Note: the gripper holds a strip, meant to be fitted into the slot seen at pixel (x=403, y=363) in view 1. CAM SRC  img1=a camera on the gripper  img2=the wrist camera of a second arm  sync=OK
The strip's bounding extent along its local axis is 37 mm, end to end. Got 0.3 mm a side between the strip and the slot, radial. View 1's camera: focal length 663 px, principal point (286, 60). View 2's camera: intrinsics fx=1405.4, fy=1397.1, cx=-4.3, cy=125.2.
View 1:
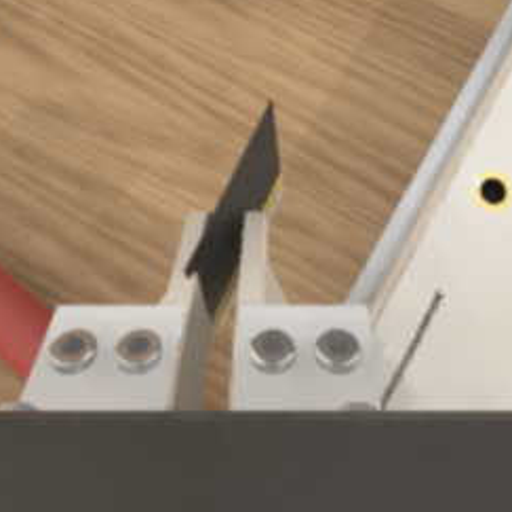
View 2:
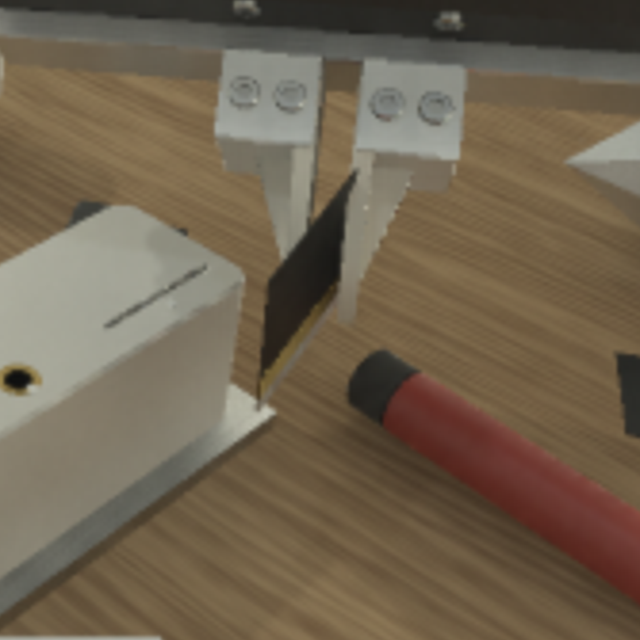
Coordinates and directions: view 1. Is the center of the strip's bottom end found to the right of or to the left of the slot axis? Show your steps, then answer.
Leading end at (251, 258), slot at (403, 363)
Gap along the axis ≈ 7.4 mm
Pushed straight in, it lands at (256, 259)
Its miss has a component of 145.2 px left
Scale that way ≈ 5.01 px/mm
Offset = 145.2 / 5.01 = 29.0 mm
Final answer: left
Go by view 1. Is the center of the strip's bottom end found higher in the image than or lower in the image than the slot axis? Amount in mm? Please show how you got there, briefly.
Leading end at (251, 258), slot at (403, 363)
Gap along the axis ≈ 7.4 mm
Pushed straight in, it lands at (256, 259)
Its miss has a component of 103.7 px toward the top of the picture
Scale that way ≈ 5.36 px/mm
Offset = 103.7 / 5.36 = 19.3 mm
Final answer: 19.3 mm higher
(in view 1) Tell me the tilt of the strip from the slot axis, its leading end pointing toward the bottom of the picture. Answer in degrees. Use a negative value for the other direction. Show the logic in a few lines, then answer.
Leading end at (251, 258)
30 mm back along its center line: (236, 197)
If it were straight, that would be at (226, 247)
The difference has a component of 50.2 px toward the top of the picture
At about 6.59 px/mm, that's 50.2 / 6.59 = 7.6 mm
Its back end leans asin(7.6 / 30) = 15° that way, so its leading end points toward the bottom of the picture
Final answer: +15
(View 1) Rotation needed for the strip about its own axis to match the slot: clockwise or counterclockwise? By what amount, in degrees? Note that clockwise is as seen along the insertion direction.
9° clockwise
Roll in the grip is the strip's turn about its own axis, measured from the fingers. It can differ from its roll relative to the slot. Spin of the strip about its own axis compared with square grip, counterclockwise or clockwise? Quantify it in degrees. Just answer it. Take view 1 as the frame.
23° clockwise
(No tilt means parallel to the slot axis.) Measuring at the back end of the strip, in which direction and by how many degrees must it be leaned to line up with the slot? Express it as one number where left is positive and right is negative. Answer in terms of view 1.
+2°
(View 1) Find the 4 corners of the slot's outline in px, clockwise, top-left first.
(437, 290), (443, 294), (367, 441), (361, 437)
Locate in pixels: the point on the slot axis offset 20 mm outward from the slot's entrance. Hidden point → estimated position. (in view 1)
(414, 375)
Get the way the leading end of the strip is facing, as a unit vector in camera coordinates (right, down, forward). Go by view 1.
[0.04, 0.56, 0.83]
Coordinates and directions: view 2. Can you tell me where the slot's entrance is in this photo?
(156, 295)
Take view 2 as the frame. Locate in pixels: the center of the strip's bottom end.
(298, 355)
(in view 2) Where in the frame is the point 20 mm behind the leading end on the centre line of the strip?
(306, 287)
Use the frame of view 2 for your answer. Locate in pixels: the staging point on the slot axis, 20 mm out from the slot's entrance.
(165, 214)
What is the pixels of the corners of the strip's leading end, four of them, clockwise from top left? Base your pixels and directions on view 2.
(334, 303), (337, 305), (260, 410), (256, 409)
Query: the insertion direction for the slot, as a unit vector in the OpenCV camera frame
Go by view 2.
[-0.03, 0.86, 0.52]
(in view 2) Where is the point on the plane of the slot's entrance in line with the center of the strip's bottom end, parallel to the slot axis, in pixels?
(292, 386)
